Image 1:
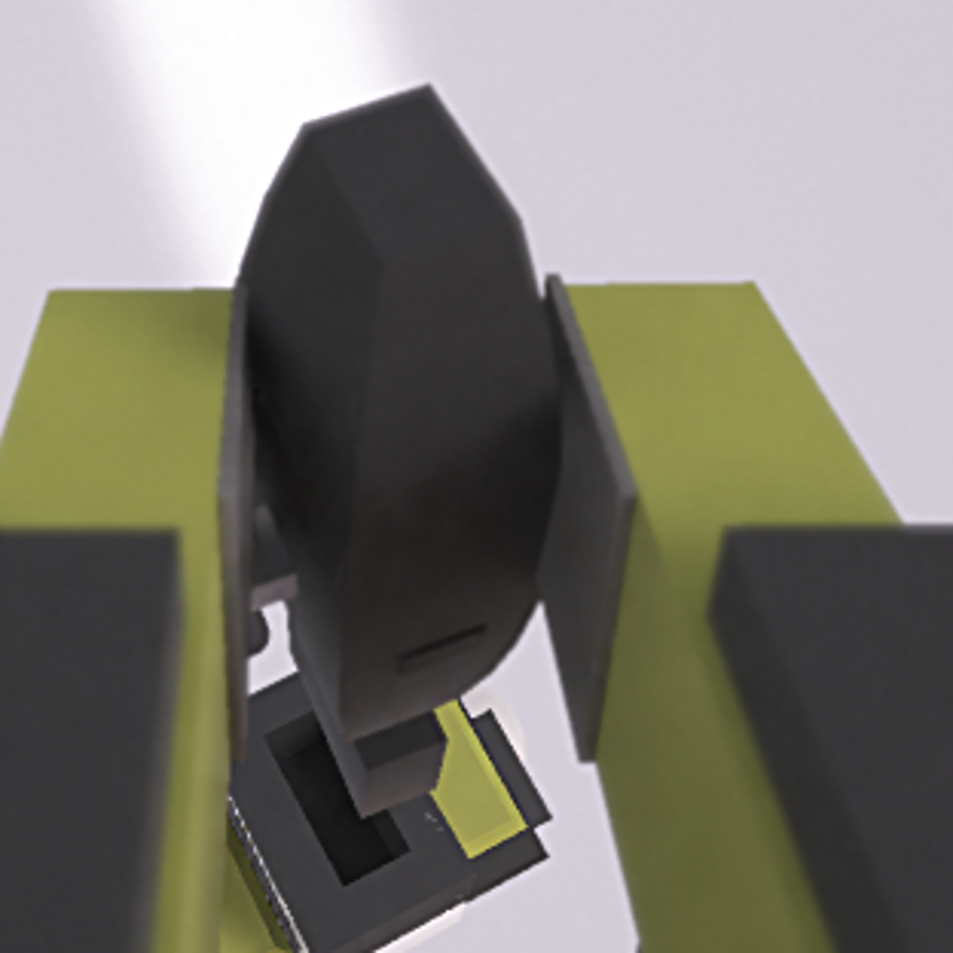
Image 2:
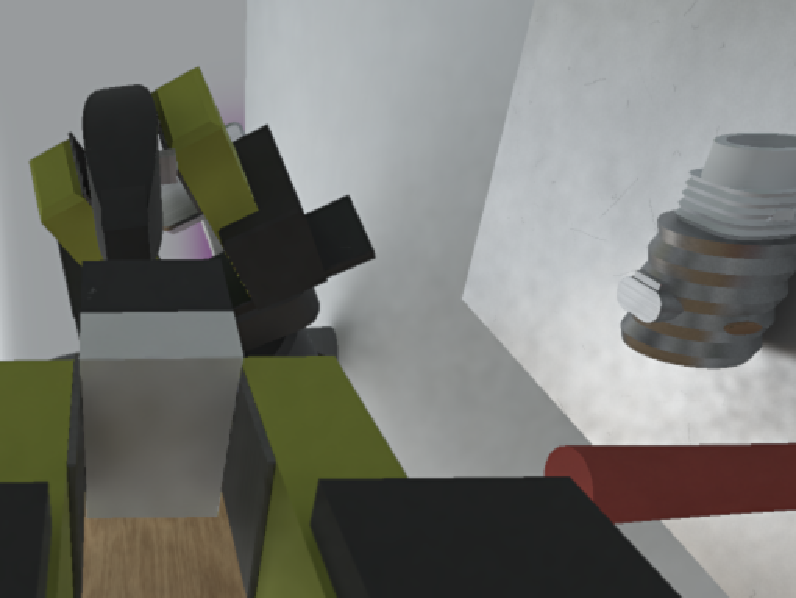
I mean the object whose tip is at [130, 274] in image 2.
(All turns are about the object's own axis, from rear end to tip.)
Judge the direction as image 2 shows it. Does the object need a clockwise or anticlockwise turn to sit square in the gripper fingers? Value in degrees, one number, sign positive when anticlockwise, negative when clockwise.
22

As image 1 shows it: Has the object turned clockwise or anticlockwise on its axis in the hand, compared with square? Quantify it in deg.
22° anticlockwise

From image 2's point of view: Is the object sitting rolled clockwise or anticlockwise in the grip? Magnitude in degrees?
22° clockwise

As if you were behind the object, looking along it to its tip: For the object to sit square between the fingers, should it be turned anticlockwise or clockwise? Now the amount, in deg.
22° clockwise
